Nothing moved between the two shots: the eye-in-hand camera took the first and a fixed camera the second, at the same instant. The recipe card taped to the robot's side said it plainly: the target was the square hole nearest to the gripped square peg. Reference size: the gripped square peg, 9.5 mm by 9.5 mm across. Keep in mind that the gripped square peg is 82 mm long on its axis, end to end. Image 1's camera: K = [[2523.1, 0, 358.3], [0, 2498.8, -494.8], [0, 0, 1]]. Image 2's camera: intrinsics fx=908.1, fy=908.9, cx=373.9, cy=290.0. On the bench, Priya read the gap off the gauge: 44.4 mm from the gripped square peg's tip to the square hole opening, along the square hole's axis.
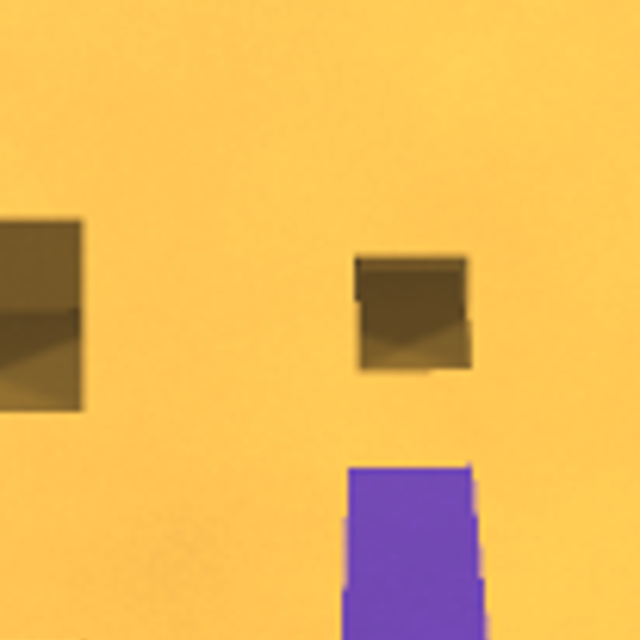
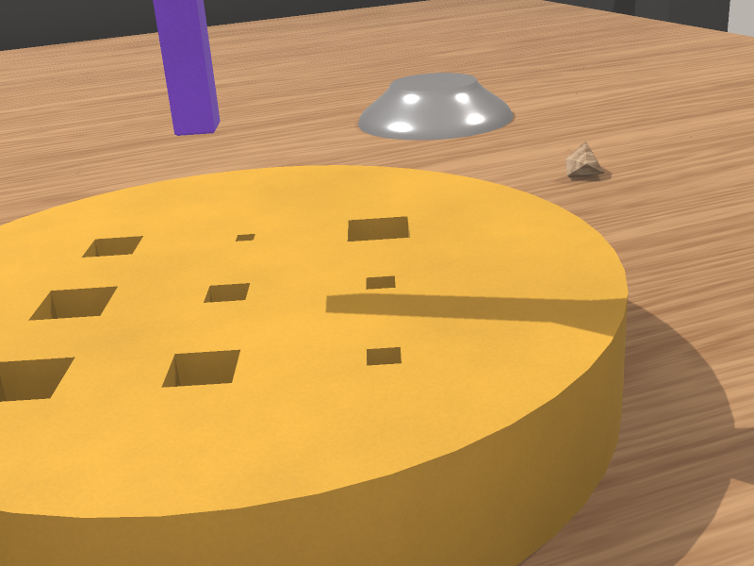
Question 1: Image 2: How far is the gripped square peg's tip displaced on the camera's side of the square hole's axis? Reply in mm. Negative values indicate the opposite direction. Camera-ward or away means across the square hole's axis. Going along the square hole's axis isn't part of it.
+3.2

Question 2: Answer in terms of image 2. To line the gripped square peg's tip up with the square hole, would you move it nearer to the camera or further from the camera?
Further

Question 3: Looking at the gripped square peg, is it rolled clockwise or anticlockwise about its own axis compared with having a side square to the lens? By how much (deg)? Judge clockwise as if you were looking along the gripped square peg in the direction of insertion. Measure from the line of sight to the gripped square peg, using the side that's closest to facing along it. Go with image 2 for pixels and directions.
Clockwise, 11°

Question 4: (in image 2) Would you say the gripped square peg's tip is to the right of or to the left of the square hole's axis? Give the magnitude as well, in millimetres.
Left, 1.2 mm
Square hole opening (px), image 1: (413, 313)
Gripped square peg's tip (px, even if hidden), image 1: (412, 526)
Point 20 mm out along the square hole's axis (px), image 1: (415, 381)
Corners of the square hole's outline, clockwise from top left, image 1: (355, 256), (470, 255), (471, 370), (356, 371)
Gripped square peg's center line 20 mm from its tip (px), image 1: (414, 636)
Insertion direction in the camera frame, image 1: [0.01, 0.03, 1.00]
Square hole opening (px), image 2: (227, 292)
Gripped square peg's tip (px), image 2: (198, 130)
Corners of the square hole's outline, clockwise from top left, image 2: (209, 285), (250, 282), (245, 300), (203, 302)
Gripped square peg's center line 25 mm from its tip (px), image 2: (182, 22)
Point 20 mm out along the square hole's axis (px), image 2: (216, 221)
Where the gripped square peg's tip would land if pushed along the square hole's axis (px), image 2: (223, 298)
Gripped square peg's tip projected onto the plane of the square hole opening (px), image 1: (407, 348)

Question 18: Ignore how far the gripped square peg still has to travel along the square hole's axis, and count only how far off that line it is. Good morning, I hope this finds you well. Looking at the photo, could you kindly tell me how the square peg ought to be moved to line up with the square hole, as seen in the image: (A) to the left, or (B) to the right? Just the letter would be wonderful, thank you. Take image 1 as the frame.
B

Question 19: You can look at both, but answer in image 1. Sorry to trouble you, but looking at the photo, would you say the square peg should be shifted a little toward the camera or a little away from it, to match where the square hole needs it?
toward

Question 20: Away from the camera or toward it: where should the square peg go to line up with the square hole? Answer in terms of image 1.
Toward it
